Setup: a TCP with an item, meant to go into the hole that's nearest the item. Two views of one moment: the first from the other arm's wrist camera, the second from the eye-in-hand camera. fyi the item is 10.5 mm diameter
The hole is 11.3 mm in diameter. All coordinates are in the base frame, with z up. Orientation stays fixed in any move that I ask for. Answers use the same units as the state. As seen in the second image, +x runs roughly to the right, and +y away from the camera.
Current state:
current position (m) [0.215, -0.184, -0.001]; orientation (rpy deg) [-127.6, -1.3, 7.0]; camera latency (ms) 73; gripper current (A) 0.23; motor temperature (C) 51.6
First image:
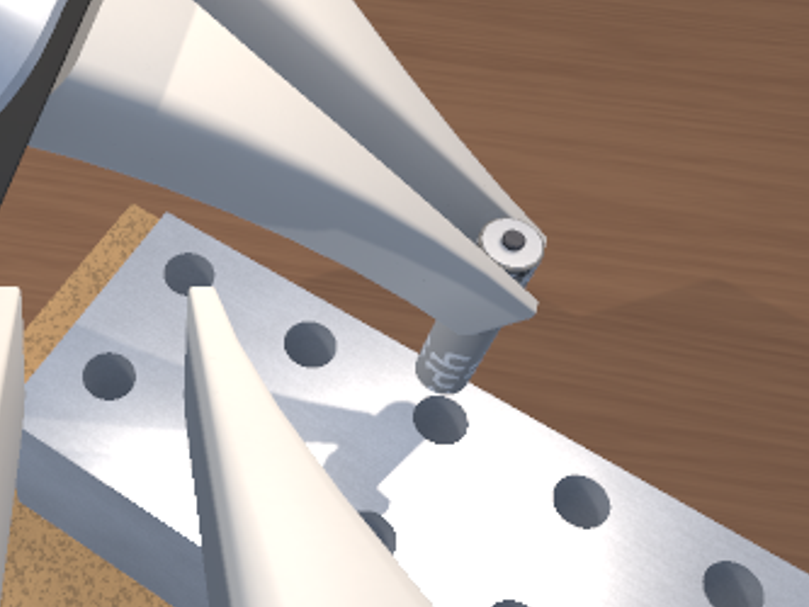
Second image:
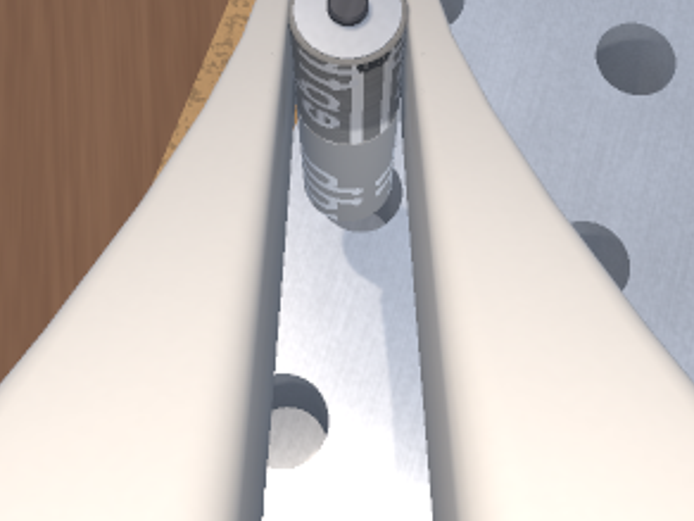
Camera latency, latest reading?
73 ms
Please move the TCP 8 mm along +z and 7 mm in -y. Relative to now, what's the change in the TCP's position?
[0.000, -0.007, 0.008]
